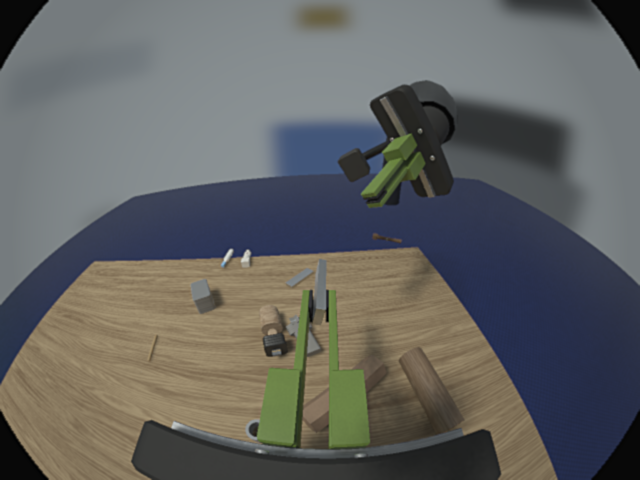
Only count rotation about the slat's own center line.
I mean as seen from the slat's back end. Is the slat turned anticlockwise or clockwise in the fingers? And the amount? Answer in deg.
clockwise, 12 degrees
